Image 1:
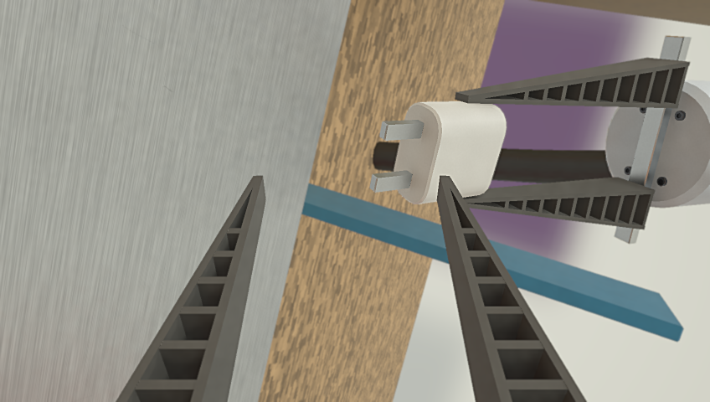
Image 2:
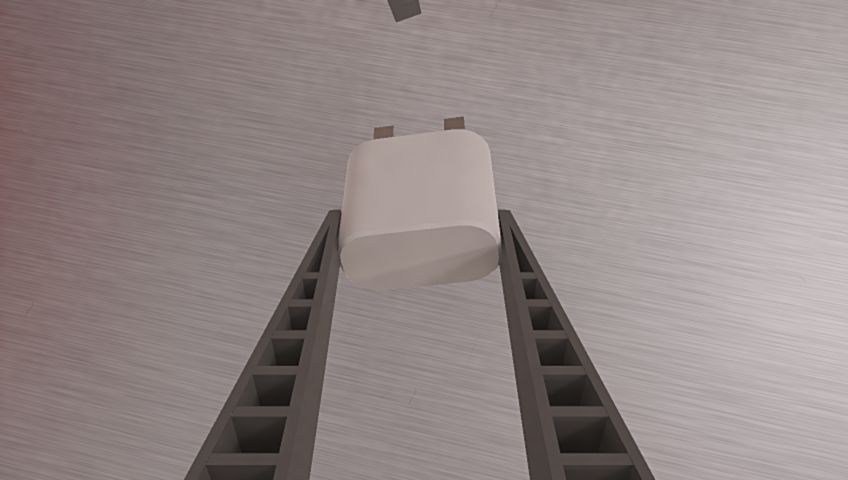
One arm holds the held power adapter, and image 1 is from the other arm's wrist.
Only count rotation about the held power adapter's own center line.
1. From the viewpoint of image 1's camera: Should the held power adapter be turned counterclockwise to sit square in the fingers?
yes
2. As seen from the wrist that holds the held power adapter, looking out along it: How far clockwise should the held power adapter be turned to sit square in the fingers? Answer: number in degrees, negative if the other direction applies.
+9
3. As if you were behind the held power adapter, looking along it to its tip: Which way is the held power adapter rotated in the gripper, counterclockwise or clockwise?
counterclockwise
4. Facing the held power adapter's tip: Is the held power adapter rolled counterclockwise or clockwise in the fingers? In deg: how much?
clockwise, 9°
